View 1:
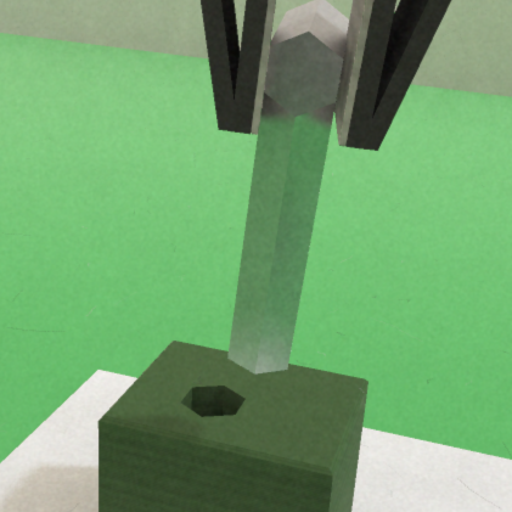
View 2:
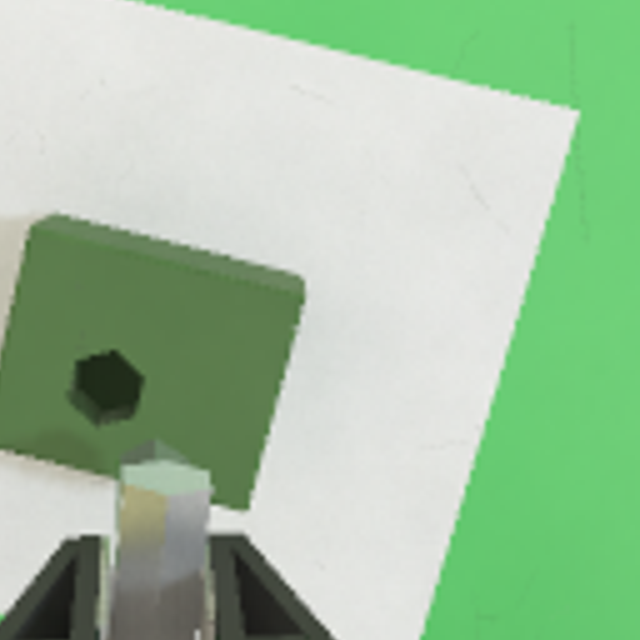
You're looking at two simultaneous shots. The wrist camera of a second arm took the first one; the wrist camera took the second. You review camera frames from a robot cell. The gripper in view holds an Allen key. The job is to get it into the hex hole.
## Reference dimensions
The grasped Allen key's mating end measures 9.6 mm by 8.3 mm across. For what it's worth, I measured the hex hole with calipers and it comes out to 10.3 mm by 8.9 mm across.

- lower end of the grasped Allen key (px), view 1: (259, 357)
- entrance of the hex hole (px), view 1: (213, 400)
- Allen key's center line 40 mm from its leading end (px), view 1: (303, 76)
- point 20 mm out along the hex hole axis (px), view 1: (219, 281)
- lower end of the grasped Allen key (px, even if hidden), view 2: (152, 474)
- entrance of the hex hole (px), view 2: (105, 388)
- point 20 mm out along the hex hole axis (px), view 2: (90, 415)
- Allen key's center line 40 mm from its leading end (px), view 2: (155, 610)
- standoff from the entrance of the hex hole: 12 mm
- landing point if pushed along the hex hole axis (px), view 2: (158, 454)
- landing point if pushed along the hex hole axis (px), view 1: (253, 433)
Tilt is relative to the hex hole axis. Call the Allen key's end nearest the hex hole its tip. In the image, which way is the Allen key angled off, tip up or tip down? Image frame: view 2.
Tip up
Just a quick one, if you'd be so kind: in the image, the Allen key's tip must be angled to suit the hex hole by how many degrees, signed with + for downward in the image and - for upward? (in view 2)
+8°
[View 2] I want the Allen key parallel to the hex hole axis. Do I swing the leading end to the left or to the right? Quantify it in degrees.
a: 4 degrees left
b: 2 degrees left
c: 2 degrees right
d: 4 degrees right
d
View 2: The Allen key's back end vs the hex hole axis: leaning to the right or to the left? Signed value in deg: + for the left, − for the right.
-4
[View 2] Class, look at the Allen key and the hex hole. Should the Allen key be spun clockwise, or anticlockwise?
clockwise
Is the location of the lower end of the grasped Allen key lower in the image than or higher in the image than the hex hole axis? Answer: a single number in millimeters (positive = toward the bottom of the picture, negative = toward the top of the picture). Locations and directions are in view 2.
8
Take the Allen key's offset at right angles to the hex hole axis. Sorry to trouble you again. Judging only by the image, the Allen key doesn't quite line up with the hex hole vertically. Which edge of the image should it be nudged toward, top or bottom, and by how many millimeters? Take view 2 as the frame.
Top, 8 mm
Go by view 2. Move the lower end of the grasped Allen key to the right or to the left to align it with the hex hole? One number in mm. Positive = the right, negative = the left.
-7
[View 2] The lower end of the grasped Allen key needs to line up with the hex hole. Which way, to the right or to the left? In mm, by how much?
left, 7 mm
